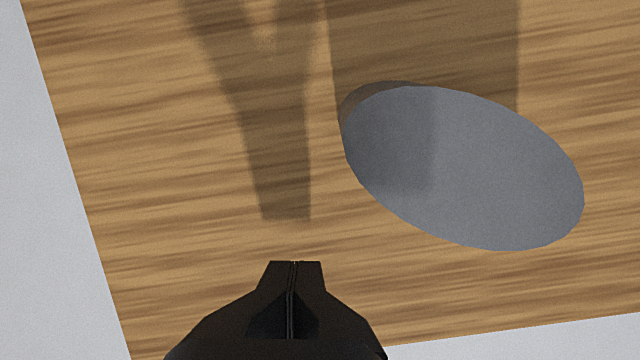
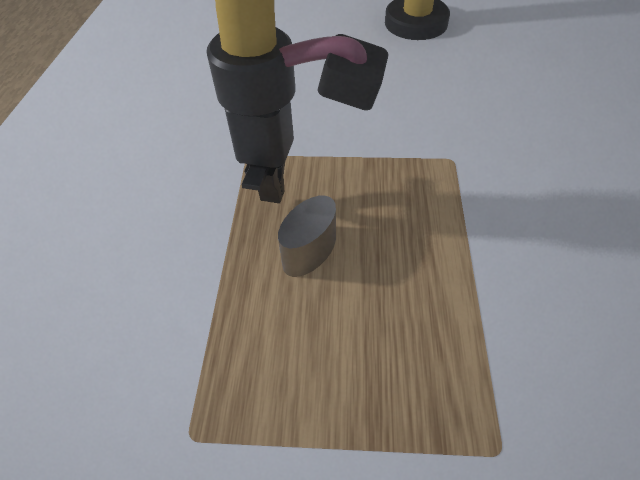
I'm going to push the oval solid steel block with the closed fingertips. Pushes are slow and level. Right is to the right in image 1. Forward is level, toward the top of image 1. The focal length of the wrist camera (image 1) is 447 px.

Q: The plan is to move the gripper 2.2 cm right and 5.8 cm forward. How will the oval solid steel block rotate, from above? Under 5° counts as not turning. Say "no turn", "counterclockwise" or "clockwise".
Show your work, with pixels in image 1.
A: The push goes from (295, 287) to (363, 119).
In image 1, it goes mostly up.
The center of mass is at (443, 155). Projected to the push's height, it's at (438, 152).
The push's line passes left of the center of mass.
Pushing up, left of the center of mass, turns it clockwise.
Answer: clockwise
